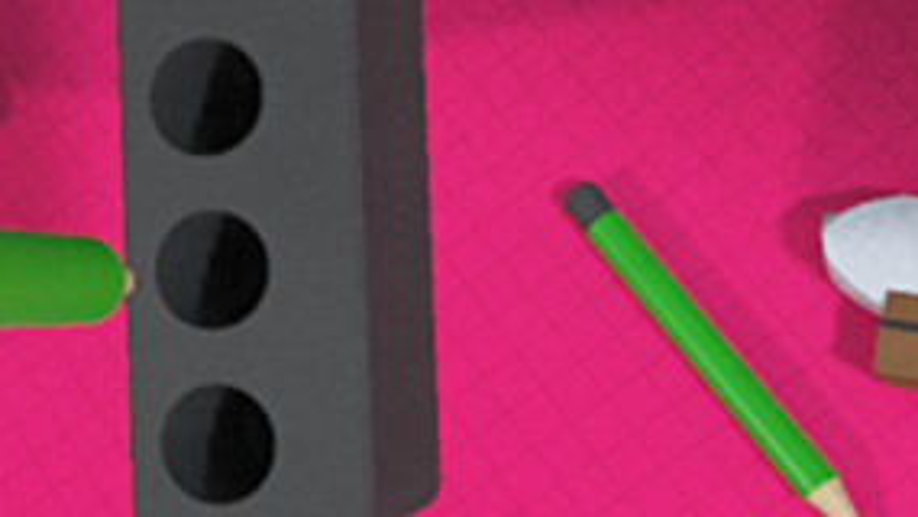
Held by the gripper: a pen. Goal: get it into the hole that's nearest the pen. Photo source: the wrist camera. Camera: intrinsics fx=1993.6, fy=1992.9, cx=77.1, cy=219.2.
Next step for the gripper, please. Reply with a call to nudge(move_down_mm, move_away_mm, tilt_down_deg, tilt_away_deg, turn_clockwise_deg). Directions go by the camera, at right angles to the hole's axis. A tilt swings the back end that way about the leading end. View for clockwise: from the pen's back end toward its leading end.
nudge(-1.5, -0.5, 0, 0, 0)
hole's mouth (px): [211, 269]
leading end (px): [135, 281]
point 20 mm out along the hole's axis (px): [148, 266]
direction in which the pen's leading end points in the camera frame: [0.37, 0.04, 0.93]
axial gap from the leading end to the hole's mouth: 22.4 mm
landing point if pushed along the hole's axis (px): [207, 283]
